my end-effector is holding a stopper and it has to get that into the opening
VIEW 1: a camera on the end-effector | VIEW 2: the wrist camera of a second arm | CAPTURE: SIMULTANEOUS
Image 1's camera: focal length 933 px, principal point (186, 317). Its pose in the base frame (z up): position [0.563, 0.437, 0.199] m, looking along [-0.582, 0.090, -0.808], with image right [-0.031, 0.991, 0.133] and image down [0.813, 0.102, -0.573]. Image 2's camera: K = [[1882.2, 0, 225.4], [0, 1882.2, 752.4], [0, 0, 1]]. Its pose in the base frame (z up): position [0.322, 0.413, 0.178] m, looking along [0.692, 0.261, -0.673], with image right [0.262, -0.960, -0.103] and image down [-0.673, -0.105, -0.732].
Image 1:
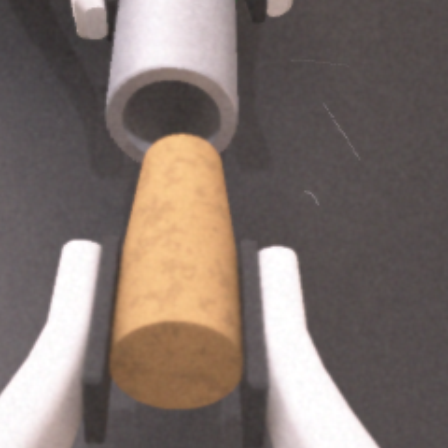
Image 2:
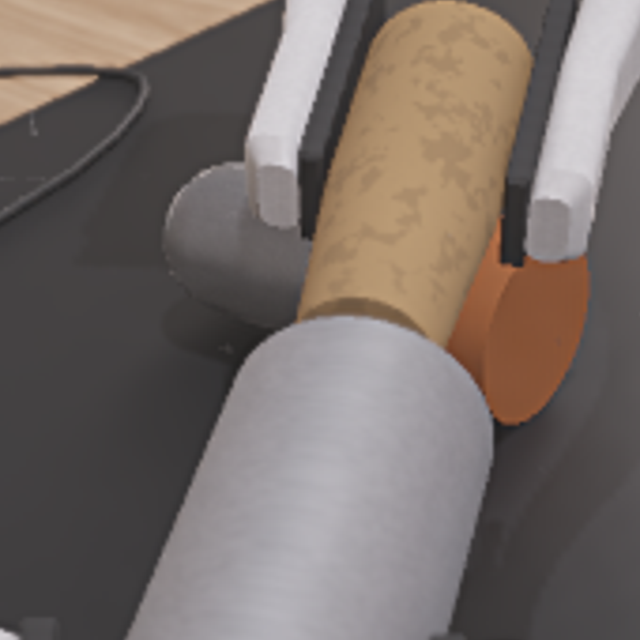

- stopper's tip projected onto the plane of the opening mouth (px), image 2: (336, 431)

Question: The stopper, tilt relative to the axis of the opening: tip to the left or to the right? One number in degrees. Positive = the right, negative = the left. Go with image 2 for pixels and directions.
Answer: 1
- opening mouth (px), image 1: (171, 121)
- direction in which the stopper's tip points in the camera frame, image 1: [0.02, -0.72, 0.69]

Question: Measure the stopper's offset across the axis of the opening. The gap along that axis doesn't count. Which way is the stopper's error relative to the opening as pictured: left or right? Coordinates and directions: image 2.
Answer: Left

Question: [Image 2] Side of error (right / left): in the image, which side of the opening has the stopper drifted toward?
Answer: Left
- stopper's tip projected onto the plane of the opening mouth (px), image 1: (183, 125)
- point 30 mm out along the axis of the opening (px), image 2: (429, 226)
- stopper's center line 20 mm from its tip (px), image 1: (179, 252)
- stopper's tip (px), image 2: (363, 356)
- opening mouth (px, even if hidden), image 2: (361, 427)
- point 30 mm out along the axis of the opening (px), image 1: (165, 253)

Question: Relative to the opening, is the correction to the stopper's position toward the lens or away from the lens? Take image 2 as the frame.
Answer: Toward the lens

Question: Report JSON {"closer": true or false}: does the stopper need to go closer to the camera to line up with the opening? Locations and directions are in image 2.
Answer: {"closer": true}

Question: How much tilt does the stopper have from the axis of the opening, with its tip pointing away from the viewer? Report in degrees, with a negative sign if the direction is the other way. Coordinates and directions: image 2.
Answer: 4
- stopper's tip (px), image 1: (182, 167)

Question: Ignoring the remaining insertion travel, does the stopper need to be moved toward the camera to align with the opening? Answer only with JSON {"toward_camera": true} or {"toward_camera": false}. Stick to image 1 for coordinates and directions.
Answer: {"toward_camera": true}

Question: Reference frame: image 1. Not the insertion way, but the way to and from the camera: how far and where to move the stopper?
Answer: 0.7 mm closer to the camera

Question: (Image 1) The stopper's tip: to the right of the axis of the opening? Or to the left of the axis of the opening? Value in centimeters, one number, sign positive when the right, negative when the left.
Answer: 0.21

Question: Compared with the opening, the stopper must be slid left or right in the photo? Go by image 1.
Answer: Left
